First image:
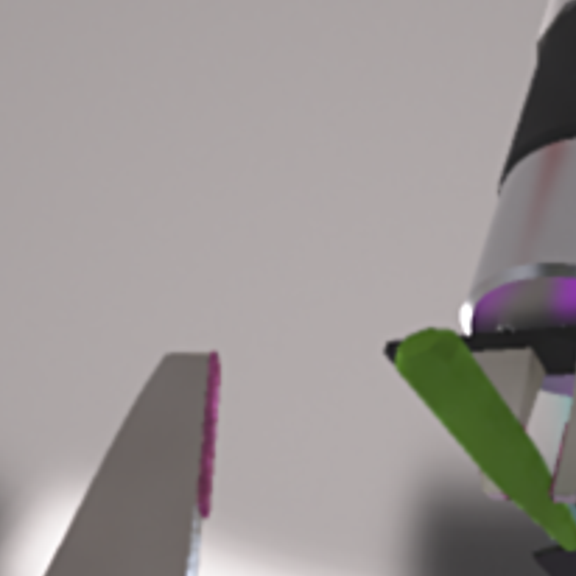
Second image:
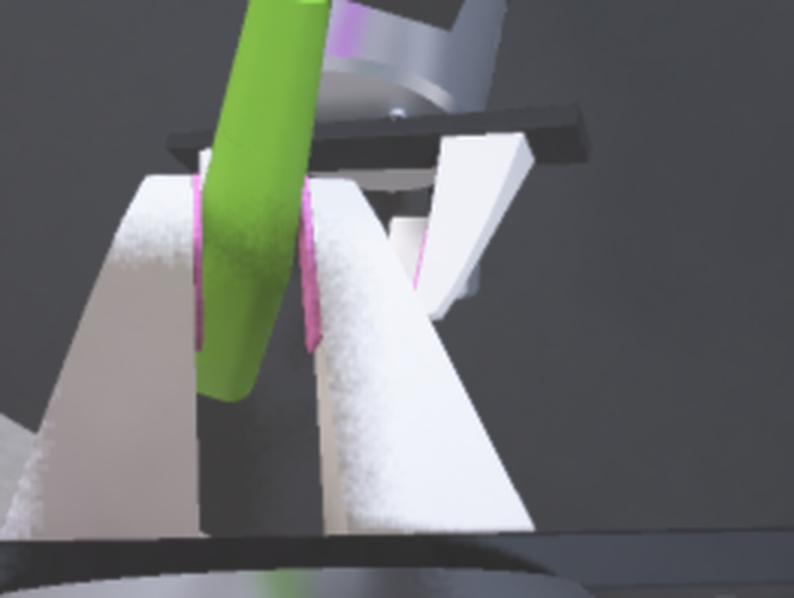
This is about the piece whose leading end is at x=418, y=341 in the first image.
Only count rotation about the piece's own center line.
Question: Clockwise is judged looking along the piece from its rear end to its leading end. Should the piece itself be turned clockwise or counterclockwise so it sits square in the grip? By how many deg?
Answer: Counterclockwise, 20°

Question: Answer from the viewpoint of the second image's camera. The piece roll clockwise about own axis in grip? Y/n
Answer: Yes

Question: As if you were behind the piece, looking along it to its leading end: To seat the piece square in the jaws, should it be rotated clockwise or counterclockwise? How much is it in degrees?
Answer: Counterclockwise, 20°

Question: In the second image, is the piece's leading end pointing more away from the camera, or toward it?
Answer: Away

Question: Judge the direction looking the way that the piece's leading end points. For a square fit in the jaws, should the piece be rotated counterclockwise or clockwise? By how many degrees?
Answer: Counterclockwise, 20°
